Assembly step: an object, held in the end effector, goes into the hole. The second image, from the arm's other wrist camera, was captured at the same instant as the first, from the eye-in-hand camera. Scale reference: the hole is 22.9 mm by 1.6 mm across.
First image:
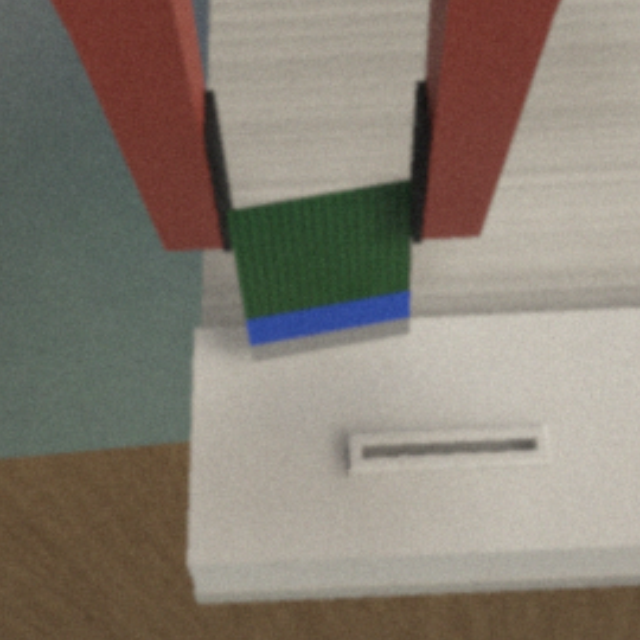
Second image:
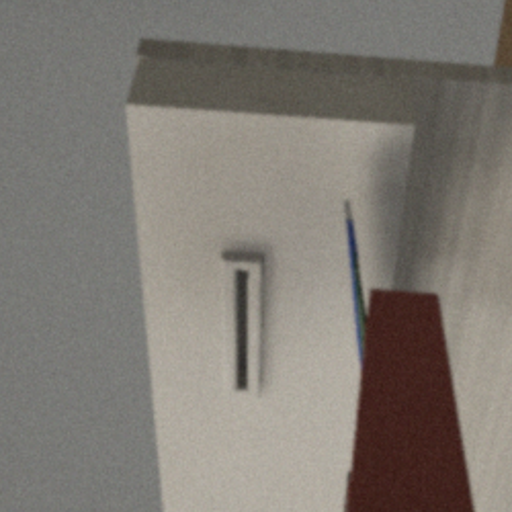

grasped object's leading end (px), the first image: x=331, y=345
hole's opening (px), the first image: x=448, y=446
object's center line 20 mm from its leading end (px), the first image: x=324, y=258
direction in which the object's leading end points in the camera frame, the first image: [0.06, 0.66, 0.75]
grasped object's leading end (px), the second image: x=352, y=270
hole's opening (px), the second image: x=242, y=333
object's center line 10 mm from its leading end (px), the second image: x=360, y=322
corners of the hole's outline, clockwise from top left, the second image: x=235, y=270, x=248, y=271, x=247, y=389, x=236, y=389
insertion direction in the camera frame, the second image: [-0.03, -0.70, 0.71]
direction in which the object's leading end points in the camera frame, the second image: [-0.12, -0.69, 0.71]
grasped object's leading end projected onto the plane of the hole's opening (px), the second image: x=352, y=258
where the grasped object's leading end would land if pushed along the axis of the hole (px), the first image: x=331, y=353

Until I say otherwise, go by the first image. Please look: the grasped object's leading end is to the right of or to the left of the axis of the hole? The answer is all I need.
left

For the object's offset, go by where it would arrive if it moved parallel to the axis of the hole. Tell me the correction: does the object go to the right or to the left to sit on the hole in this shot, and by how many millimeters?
To the right, 16 millimeters

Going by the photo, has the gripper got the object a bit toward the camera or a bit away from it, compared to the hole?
A bit away from the camera, 13 mm.

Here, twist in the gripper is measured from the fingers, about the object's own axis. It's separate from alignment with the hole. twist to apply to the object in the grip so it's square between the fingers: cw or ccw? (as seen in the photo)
cw

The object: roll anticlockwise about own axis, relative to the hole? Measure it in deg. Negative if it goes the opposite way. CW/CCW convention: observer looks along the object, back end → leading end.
8

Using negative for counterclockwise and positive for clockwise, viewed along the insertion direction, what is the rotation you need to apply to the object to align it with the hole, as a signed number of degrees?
+8°

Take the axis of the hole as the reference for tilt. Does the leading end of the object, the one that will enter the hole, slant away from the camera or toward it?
toward

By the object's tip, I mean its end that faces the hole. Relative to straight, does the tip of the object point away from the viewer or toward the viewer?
toward
